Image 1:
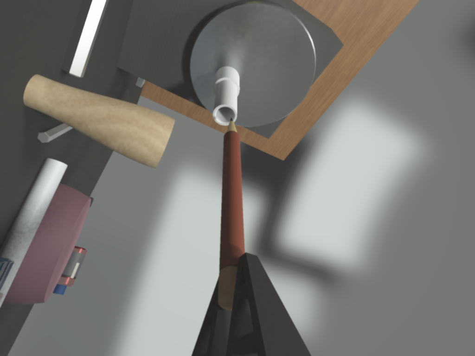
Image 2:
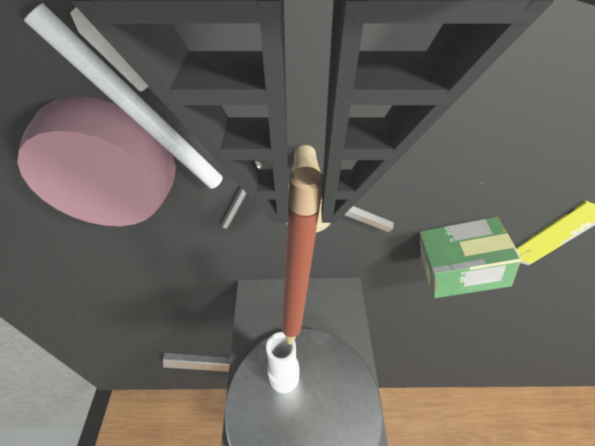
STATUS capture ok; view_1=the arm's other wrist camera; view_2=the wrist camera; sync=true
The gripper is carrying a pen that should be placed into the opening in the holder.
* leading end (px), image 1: (231, 118)
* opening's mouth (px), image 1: (224, 115)
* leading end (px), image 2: (289, 345)
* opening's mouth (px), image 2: (281, 346)
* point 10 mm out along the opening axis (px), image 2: (280, 340)
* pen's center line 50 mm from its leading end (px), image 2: (293, 304)
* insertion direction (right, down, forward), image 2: [0.00, 0.65, 0.76]
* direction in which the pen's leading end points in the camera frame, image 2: [-0.06, 0.66, 0.75]
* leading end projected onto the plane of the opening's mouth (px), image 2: (289, 351)
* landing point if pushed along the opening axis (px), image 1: (231, 111)

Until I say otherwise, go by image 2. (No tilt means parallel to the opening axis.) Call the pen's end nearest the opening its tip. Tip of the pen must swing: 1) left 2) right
2

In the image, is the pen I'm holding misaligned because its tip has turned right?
No

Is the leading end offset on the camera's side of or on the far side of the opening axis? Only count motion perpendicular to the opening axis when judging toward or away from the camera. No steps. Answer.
camera's side

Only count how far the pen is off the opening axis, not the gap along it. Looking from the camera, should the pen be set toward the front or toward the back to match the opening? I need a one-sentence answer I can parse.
It should be set toward the back.

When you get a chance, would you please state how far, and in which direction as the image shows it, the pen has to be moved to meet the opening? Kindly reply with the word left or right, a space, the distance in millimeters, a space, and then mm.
left 4.9 mm

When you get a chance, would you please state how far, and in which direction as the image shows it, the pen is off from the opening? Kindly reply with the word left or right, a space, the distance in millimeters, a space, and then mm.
right 4.9 mm

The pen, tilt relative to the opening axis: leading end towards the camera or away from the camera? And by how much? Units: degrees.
0°

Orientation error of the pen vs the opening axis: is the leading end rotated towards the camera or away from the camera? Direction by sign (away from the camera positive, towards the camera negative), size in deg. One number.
0
